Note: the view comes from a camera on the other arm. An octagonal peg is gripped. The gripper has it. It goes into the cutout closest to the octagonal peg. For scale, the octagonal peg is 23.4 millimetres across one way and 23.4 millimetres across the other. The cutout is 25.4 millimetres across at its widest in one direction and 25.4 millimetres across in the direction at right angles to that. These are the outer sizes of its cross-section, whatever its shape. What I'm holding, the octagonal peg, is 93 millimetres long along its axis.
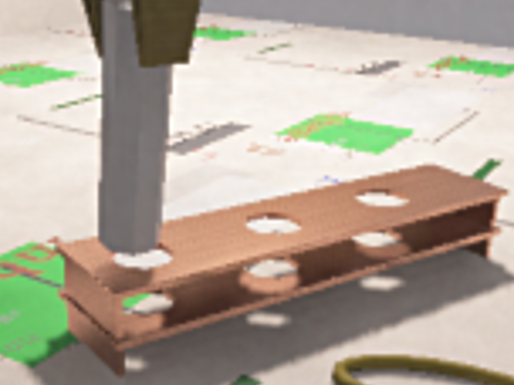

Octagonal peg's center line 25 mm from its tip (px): (132, 183)
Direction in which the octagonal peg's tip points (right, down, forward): [-0.11, 0.83, 0.54]
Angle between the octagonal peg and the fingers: 13.0°
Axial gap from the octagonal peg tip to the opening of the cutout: 11 mm
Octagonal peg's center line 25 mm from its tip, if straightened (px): (127, 180)
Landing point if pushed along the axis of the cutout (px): (129, 263)

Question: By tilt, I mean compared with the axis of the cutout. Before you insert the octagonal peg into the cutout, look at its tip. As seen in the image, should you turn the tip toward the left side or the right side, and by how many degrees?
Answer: The right side, 3.9 degrees

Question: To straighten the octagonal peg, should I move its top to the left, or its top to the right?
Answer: Top to the left

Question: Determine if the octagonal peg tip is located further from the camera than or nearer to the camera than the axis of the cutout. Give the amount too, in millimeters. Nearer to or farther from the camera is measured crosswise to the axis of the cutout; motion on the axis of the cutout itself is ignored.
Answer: Can't tell exactly from this view: somewhere between 21 mm nearer and 6 mm nearer. I'd look again from closer, or from another side.

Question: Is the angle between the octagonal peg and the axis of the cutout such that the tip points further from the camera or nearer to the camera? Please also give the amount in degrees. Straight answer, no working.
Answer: 7.4° further

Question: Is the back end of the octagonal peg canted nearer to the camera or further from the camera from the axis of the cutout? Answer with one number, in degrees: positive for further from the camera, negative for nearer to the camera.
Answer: -7.4
